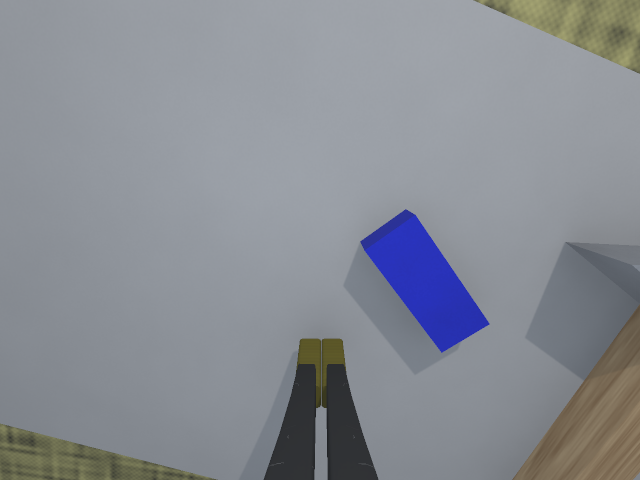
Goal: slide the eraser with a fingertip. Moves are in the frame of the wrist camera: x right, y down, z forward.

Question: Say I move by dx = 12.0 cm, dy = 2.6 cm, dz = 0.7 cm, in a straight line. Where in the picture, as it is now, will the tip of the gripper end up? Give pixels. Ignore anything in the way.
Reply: [597, 402]

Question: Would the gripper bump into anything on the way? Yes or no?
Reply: Yes
